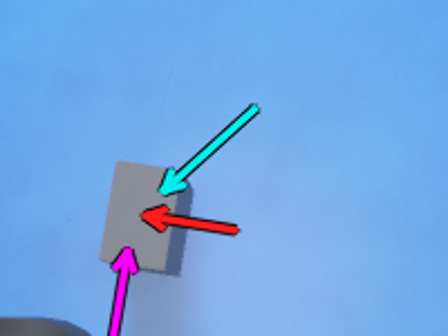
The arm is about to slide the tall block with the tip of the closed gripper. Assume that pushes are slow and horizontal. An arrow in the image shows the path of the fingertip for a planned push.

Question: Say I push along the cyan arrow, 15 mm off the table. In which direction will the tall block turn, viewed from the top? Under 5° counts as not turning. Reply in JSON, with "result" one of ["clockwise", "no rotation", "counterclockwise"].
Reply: {"result": "counterclockwise"}
